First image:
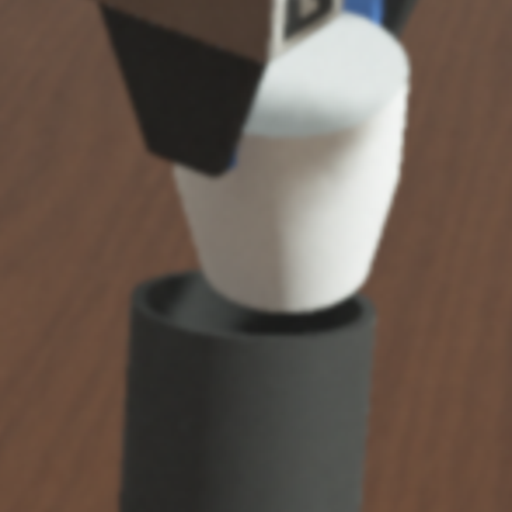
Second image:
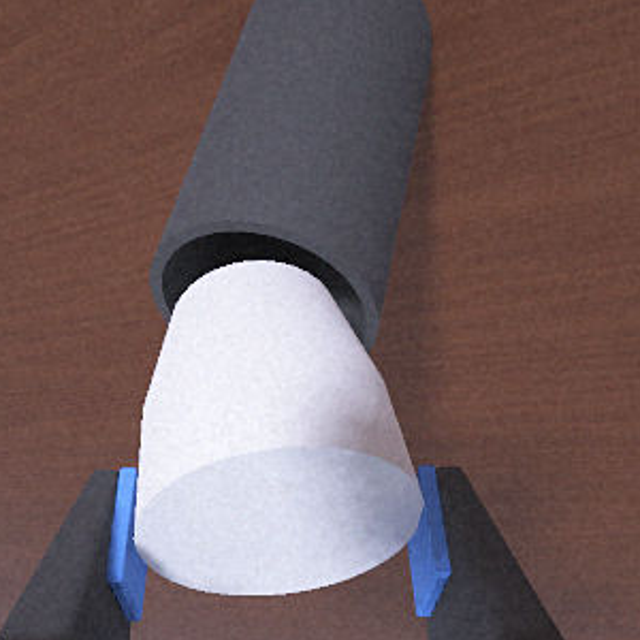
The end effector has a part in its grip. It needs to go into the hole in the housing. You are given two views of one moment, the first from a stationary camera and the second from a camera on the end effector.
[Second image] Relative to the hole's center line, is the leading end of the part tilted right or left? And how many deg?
Left, 16°

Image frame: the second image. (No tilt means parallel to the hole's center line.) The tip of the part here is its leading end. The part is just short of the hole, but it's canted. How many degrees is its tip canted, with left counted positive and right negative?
+16°

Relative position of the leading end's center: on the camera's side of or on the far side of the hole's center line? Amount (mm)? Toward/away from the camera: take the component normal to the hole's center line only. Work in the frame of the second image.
Camera's side, 5.6 mm

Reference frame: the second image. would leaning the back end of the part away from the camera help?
yes

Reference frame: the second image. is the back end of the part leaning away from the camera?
no

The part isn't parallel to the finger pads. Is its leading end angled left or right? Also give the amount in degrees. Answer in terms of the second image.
Left, 6°

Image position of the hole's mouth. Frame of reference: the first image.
(253, 302)

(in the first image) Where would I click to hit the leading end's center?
(284, 261)

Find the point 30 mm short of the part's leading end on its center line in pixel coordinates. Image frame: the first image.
(286, 91)

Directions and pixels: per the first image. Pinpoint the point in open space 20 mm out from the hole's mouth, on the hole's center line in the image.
(262, 172)

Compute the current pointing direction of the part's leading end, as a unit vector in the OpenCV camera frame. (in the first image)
[0.02, 0.78, 0.63]

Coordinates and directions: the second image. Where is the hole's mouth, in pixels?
(263, 312)

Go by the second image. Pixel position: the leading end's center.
(255, 330)

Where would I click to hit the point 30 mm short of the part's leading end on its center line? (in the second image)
(278, 505)

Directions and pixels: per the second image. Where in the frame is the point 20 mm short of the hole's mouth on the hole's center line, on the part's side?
(231, 420)

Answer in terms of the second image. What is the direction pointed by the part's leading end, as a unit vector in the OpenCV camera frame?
[-0.13, -0.83, 0.54]

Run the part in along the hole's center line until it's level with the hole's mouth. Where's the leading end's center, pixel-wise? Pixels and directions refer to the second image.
(267, 289)

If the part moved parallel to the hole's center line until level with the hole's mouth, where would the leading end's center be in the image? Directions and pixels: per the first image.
(281, 311)

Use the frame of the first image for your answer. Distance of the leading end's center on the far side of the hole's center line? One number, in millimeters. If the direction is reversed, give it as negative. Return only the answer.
-3.7

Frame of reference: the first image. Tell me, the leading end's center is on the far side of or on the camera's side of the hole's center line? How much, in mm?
Camera's side, 3.7 mm
